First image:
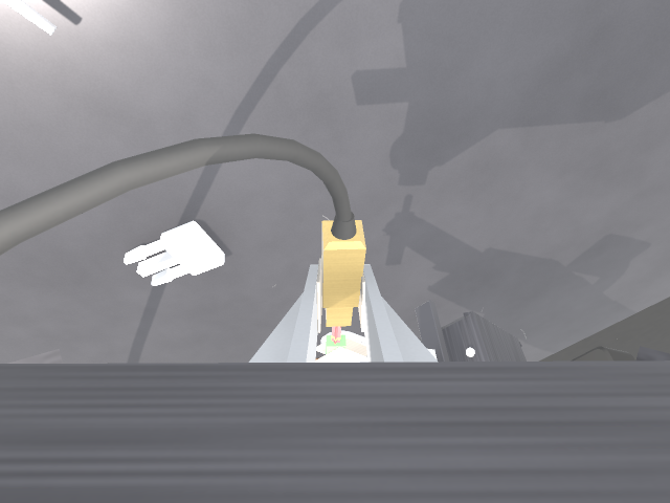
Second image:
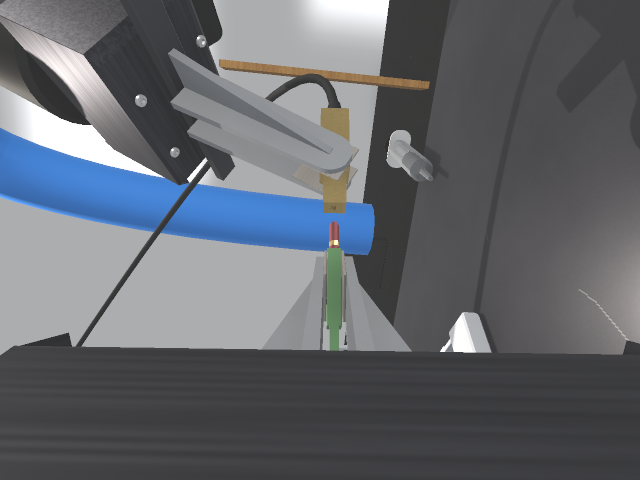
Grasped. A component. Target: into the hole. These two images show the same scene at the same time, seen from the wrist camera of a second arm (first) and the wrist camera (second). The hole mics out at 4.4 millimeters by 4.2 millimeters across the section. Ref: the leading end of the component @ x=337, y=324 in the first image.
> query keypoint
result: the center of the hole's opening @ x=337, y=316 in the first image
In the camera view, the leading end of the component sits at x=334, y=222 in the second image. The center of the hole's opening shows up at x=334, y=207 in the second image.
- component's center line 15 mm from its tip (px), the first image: x=335, y=343
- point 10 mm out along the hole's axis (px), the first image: x=336, y=329
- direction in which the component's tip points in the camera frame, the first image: [0.04, -0.67, -0.74]
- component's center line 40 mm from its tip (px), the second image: x=333, y=325
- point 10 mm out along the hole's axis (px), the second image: x=334, y=230
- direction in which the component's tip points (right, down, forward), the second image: [0.02, -0.93, 0.38]
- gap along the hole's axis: 0.64 cm
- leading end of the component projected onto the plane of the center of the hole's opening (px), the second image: x=334, y=207
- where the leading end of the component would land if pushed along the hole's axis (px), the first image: x=337, y=316
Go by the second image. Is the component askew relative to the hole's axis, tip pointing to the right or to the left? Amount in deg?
0°
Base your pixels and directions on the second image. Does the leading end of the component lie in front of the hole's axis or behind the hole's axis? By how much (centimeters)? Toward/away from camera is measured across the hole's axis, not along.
0.00 cm
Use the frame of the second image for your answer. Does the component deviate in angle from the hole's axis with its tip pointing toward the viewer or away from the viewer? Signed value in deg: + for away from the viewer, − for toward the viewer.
0
